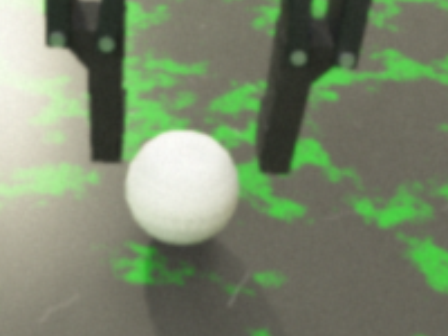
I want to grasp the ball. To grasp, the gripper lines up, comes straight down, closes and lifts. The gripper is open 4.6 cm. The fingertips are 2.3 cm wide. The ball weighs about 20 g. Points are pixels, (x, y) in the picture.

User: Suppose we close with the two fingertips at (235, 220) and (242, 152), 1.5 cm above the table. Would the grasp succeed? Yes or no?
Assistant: No
